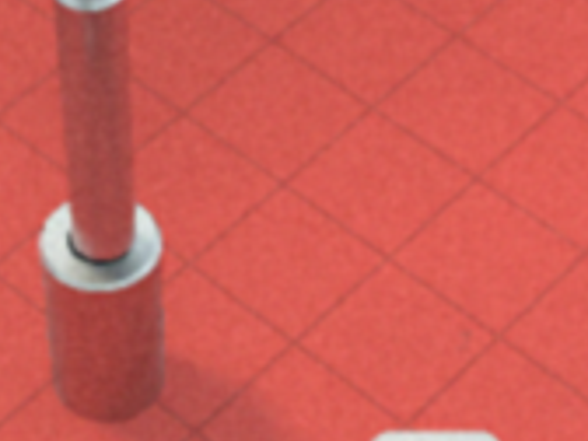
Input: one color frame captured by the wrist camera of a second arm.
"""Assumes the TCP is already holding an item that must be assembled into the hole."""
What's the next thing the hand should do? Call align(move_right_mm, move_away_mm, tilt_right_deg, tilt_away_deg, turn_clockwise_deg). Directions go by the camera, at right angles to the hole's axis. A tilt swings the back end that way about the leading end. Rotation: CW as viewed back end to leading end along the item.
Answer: align(-0.4, 0.8, 0, 0, 0)

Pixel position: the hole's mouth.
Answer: (100, 238)

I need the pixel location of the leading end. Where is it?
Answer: (104, 236)

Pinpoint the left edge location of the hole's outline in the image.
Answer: (66, 240)

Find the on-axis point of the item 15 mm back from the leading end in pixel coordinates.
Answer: (97, 123)

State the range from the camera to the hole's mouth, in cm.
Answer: 19.5 cm

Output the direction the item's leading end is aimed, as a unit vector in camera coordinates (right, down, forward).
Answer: [0.00, 0.59, 0.80]

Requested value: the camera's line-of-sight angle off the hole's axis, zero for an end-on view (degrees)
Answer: 38

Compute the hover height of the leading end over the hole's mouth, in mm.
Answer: 1.3

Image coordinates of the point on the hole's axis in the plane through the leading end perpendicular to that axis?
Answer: (99, 229)

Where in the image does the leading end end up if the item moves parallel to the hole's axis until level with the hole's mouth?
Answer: (104, 246)
